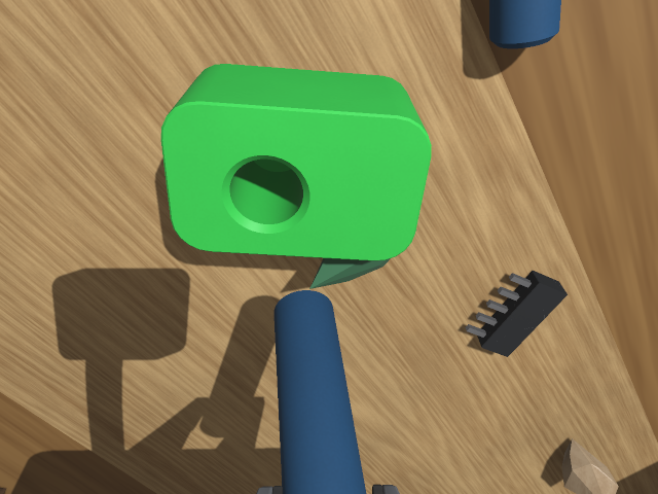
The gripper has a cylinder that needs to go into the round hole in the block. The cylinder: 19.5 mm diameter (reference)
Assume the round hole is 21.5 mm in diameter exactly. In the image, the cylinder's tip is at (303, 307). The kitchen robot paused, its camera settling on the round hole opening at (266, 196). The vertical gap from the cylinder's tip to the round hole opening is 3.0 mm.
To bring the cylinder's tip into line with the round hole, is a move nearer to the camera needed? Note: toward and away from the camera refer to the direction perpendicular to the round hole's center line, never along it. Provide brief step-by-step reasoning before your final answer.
Tip at (303, 307), round hole at (266, 196)
Gap along the axis ≈ 3.0 mm
Pushed straight in, it lands at (303, 301)
Its miss has a component of 100.2 px further from the camera
Scale that way ≈ 2.63 px/mm
Offset = 100.2 / 2.63 = 38.1 mm
Answer: Yes
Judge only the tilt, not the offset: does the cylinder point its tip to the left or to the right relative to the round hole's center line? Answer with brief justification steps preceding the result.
Tip at (303, 307)
50 mm back along its center line: (319, 450)
If it were straight, that would be at (296, 442)
The difference has a component of 24.2 px to the right
At about 4.02 px/mm, that's 24.2 / 4.02 = 6.0 mm
Its rear end leans asin(6.0 / 50) = 7° that way, so its tip points to the left
Answer: Left
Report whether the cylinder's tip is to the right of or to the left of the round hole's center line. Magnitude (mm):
Right, 15.0 mm
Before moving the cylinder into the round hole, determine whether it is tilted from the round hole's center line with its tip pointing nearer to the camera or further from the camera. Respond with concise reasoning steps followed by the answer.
Tip at (303, 307)
50 mm back along its center line: (319, 450)
If it were straight, that would be at (296, 442)
The difference has a component of 8.0 px further from the camera
At about 2.45 px/mm, that's 8.0 / 2.45 = 3.3 mm
Its rear end leans asin(3.3 / 50) = 4° that way, so its tip points nearer to the camera
Answer: Nearer
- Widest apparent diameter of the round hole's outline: 75 px
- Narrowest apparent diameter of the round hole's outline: 65 px
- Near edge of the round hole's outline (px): (268, 162)
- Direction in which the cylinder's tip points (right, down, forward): [-0.12, -0.62, 0.78]
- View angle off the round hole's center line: 29°
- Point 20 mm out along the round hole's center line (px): (258, 233)
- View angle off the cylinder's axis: 46°
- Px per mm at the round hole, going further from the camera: 3.0
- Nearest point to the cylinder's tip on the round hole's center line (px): (265, 201)
